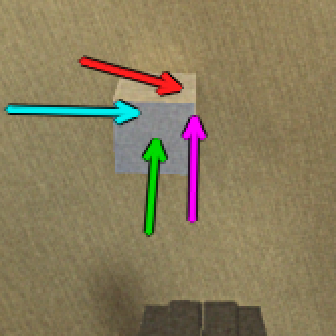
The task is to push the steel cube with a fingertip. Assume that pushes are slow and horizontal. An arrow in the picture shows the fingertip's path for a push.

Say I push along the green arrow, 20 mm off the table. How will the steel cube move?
It slides along with almost no turn.

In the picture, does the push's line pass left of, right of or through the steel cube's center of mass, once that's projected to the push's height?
Through it

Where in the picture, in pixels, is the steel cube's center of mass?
(157, 122)

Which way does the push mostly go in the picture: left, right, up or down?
up

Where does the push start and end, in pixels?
From (148, 231) to (155, 141)
